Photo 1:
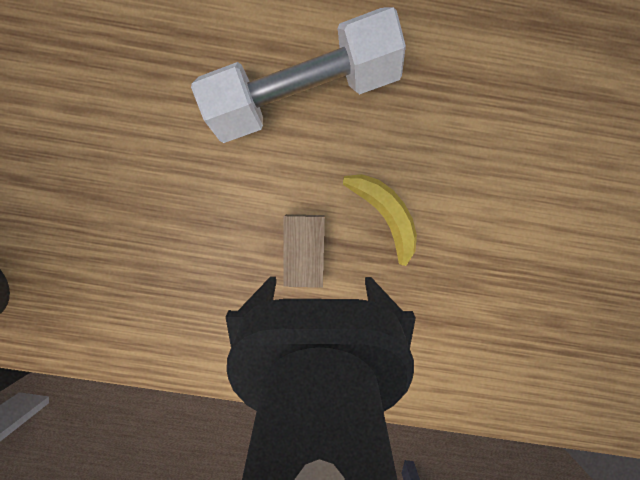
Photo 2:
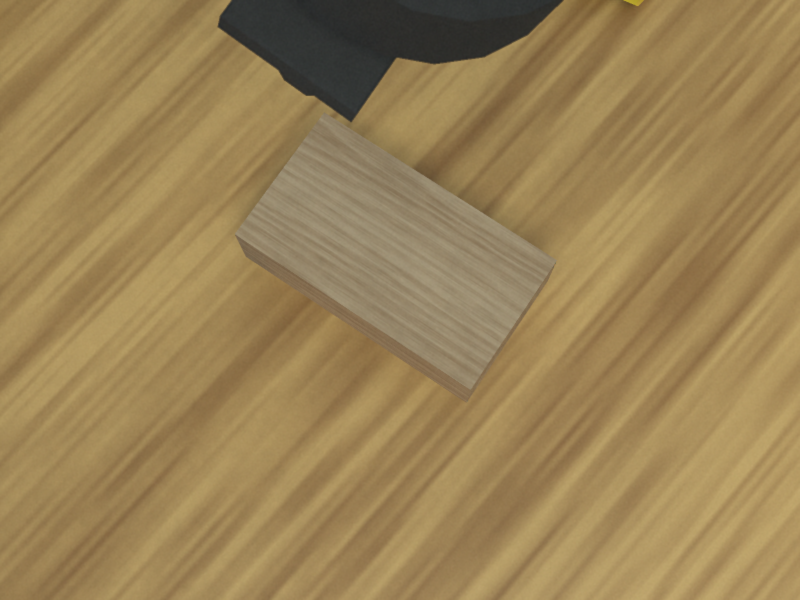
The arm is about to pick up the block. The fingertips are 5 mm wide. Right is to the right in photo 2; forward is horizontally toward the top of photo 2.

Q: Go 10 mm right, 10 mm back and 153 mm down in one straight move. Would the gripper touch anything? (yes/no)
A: yes
